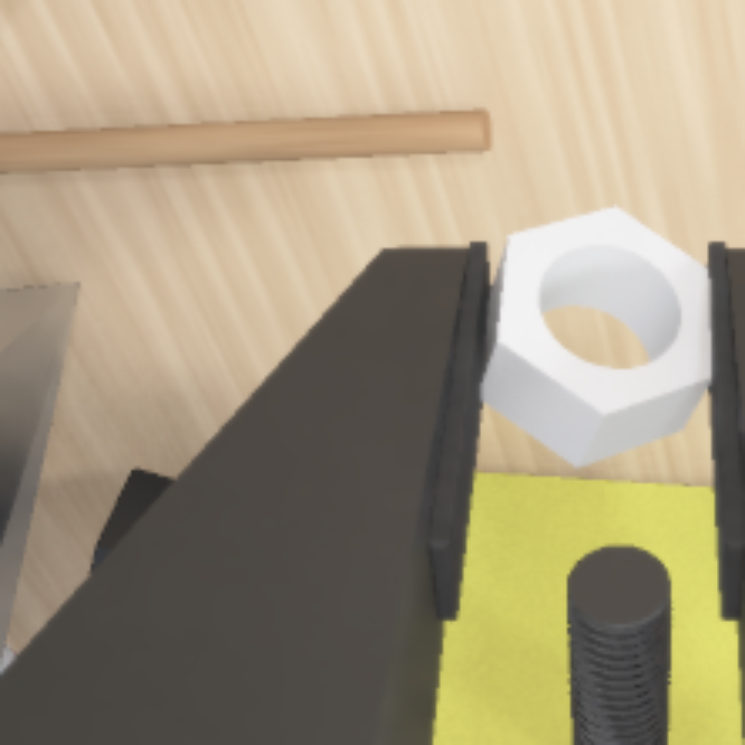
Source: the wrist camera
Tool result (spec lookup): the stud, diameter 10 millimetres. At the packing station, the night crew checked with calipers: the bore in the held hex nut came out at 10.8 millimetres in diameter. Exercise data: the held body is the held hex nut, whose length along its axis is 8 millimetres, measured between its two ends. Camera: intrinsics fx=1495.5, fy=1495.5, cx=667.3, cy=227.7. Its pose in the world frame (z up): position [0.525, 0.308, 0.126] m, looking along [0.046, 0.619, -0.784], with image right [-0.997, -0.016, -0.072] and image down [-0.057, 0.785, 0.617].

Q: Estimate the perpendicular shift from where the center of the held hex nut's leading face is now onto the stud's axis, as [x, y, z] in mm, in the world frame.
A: [-2.3, 0.0, -3.1]
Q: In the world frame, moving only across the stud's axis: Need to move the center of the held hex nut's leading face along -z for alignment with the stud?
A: yes
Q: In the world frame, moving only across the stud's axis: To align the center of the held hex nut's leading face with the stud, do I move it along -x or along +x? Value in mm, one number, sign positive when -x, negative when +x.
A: 2.3
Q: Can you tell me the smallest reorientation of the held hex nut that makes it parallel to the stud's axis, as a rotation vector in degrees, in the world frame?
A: [13, 0, 16]
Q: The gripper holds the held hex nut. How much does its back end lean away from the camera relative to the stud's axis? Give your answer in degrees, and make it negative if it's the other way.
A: -15
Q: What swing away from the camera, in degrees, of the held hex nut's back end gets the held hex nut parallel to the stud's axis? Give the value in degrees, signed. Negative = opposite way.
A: 15
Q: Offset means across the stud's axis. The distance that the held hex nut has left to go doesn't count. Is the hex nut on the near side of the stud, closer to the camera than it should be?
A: Yes
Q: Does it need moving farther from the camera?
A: Yes.
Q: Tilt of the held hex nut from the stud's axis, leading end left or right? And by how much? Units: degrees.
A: left, 14°
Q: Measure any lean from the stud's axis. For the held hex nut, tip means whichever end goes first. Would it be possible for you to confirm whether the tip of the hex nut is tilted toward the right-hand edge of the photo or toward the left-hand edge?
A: It is tilted toward the left-hand edge.
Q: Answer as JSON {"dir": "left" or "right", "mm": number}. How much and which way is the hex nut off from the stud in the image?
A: {"dir": "left", "mm": 2.7}
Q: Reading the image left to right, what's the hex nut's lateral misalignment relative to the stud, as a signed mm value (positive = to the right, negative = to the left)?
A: -2.7 mm
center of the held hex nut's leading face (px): (583, 364)
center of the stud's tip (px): (619, 583)
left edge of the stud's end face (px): (567, 585)
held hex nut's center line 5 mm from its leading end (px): (599, 330)
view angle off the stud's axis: 38°
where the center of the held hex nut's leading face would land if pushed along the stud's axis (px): (590, 609)
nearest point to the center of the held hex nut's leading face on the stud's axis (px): (617, 339)
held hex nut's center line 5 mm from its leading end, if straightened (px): (582, 316)
